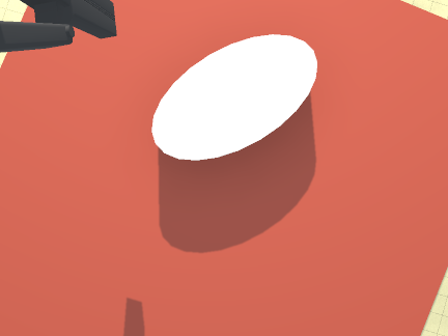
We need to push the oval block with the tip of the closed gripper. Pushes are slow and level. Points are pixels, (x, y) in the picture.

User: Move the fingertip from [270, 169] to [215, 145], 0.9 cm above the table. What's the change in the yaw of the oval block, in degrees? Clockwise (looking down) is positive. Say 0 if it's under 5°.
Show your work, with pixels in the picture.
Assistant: In the picture, it goes mostly left.
The center of mass is at [234, 99].
The push's line passes below the center of mass.
Pushing left, below the center of mass, turns it clockwise.
Answer: 22
